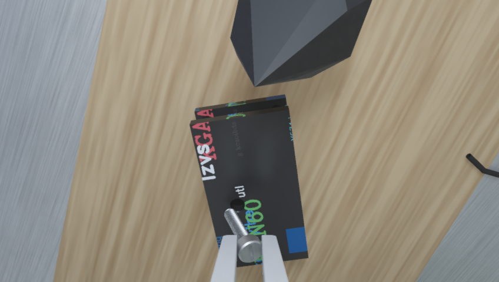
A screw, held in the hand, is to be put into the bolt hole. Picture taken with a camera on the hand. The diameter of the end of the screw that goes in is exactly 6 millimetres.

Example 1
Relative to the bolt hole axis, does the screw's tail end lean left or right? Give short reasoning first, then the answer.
Tip at (229, 213)
30 mm back along its center line: (250, 250)
If it were straight, that would be at (226, 252)
The difference has a component of 24.0 px right
At about 2.34 px/mm, that's 24.0 / 2.34 = 10.3 mm
Its tail end leans asin(10.3 / 30) = 20° that way, so its tip points left
So: right
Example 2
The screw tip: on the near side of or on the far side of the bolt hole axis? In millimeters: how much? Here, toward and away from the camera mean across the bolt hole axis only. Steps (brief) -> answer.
Tip at (229, 213), bolt hole at (237, 205)
Gap along the axis ≈ 5.6 mm
Pushed straight in, it lands at (230, 207)
Its miss has a component of 2.0 px to the far side
Scale that way ≈ 1.69 px/mm
Offset = 2.0 / 1.69 = 1.2 mm
So: far side, 1.2 mm
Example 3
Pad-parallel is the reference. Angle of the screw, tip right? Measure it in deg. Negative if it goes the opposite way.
-20
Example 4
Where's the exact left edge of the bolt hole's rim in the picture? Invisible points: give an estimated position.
(230, 205)
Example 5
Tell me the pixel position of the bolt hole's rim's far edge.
(237, 211)
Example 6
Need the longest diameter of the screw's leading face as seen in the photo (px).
12 px
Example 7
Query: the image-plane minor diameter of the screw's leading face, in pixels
9 px
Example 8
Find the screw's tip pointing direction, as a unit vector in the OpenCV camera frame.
[-0.34, -0.39, 0.86]
